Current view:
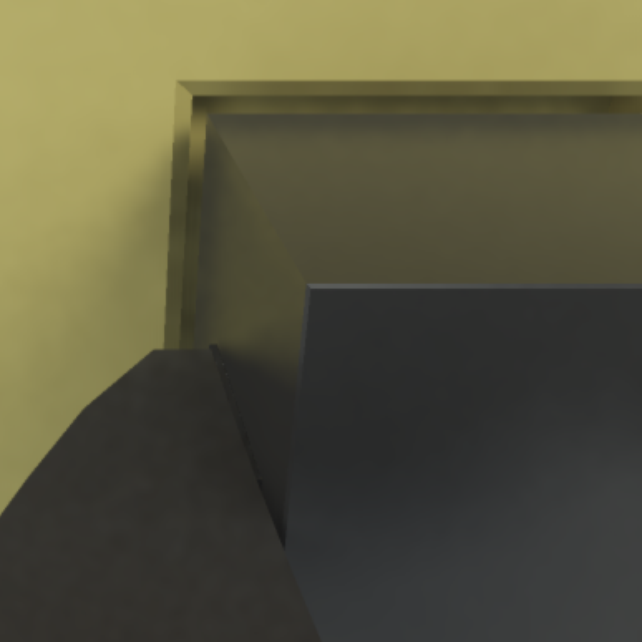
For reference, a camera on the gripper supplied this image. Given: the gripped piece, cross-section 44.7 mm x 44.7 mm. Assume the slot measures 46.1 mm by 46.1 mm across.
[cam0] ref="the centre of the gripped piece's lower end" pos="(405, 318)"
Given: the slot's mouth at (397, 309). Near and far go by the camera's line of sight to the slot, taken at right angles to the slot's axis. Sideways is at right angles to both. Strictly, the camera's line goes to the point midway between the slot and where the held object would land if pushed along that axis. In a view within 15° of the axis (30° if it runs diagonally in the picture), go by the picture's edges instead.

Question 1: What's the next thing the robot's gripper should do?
It's lined up and straight, so push it straight in.
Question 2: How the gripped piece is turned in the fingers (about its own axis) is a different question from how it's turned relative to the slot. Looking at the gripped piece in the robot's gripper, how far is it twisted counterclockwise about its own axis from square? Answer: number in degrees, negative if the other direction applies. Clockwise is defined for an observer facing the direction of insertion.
0
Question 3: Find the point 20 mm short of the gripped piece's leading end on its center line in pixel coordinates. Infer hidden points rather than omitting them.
(480, 417)
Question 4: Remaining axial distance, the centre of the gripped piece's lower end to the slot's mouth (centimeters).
0.22 cm
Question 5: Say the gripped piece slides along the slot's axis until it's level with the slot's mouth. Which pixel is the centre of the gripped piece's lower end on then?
(399, 309)
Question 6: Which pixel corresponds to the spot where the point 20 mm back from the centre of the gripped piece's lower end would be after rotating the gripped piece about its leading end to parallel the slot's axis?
(480, 417)
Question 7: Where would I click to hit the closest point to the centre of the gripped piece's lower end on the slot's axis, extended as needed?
(404, 318)
